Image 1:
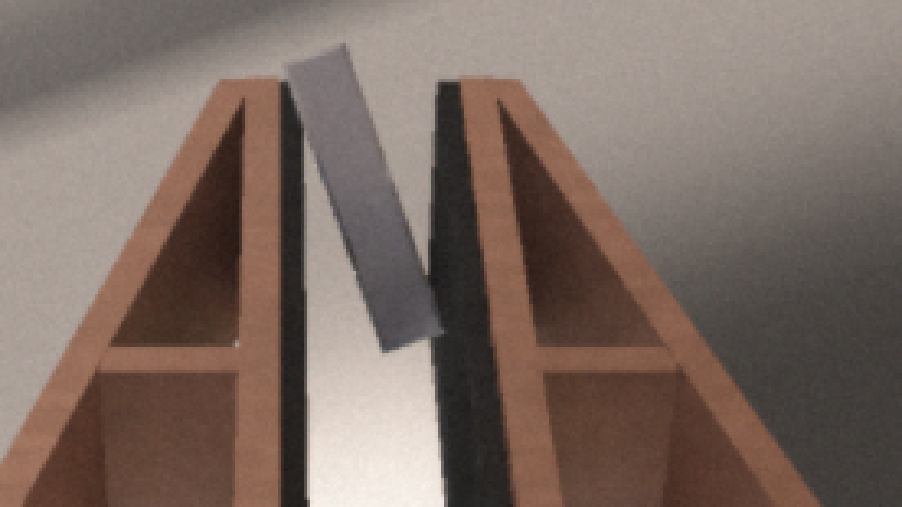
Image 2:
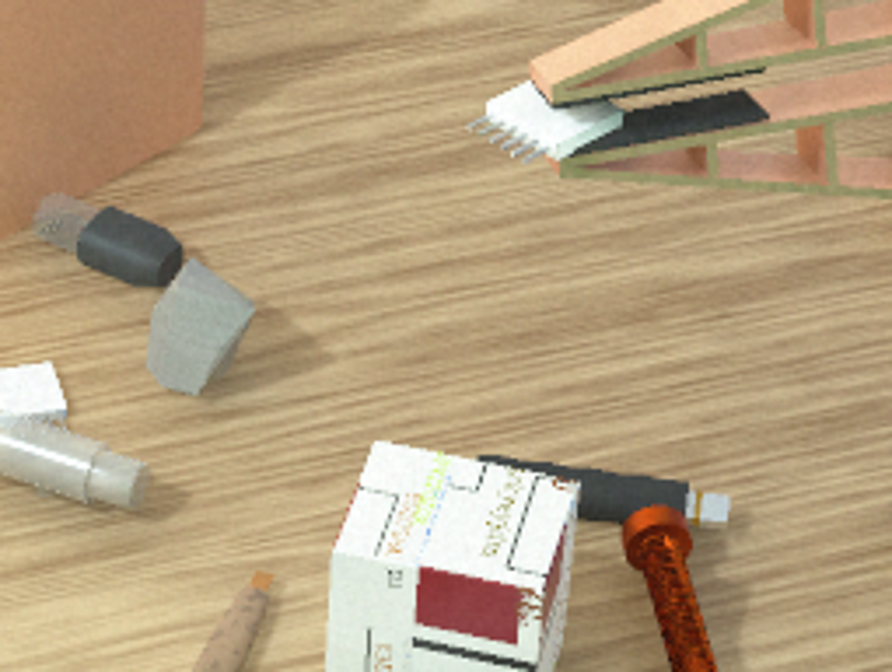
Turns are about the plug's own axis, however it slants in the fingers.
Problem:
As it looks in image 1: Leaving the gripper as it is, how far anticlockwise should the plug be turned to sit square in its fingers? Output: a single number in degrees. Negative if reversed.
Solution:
-19
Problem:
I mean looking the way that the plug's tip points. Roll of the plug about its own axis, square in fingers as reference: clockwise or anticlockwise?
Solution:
anticlockwise
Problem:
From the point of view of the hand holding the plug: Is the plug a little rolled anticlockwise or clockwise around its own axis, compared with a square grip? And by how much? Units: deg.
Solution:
19° anticlockwise
